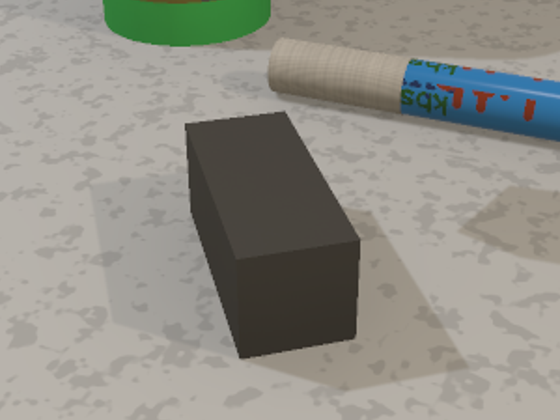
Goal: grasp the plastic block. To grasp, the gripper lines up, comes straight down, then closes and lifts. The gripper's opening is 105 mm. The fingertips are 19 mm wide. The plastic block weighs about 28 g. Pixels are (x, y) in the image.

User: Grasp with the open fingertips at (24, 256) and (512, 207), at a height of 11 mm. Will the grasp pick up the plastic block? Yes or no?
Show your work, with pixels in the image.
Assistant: Way in: clear.
The fingers overlap it by 13 mm from their tips.
Width at the pads: 24 mm
Once gripped, the pads press on it head-on.
Weight: about 28 g
Center of mass: (264, 223), 2 mm horizontally from the middle of where it's gripped
The pads can hold that.
Answer: Yes
